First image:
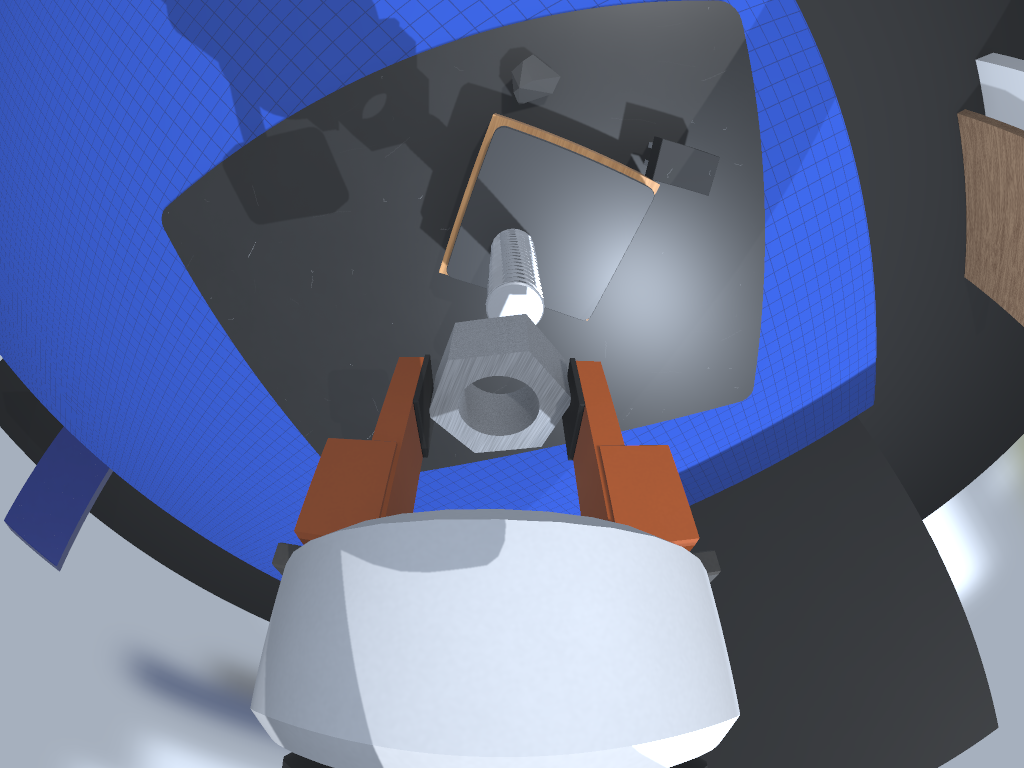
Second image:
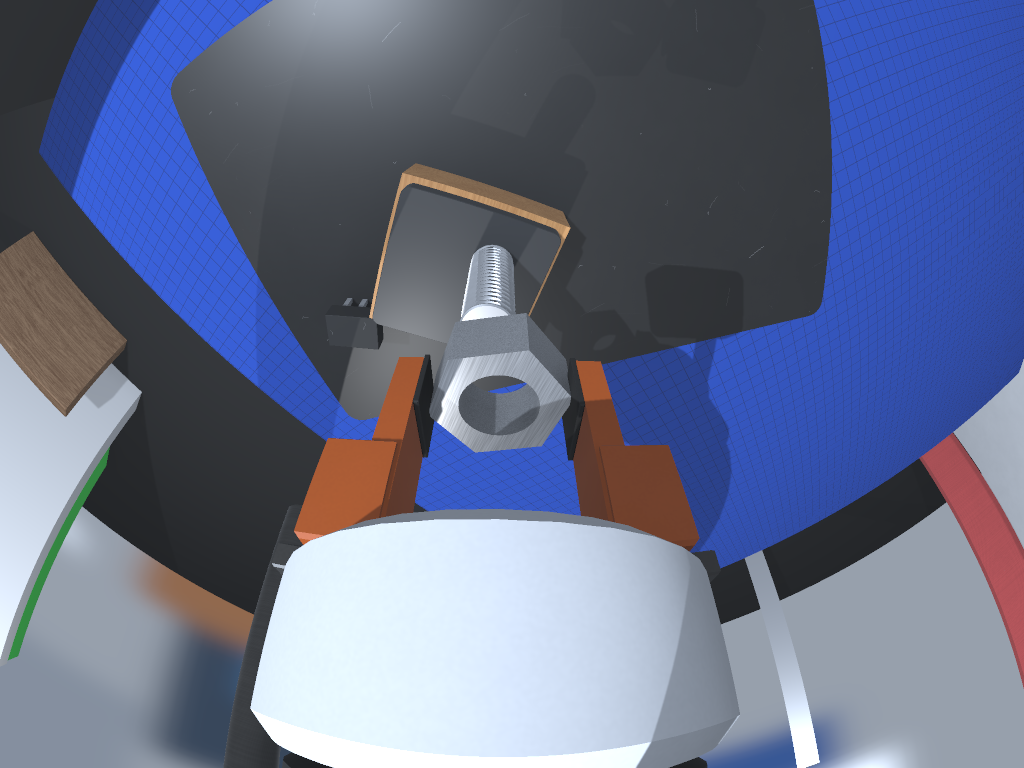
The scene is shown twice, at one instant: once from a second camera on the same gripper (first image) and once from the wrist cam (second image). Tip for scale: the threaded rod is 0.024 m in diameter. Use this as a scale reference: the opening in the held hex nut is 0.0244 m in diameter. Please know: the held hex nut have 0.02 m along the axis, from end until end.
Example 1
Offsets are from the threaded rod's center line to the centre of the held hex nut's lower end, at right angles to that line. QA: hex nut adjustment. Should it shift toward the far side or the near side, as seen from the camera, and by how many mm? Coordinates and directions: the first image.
Near side, 4.8 mm
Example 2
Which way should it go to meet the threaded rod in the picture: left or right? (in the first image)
Right
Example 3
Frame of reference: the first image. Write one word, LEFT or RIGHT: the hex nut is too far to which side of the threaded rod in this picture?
LEFT
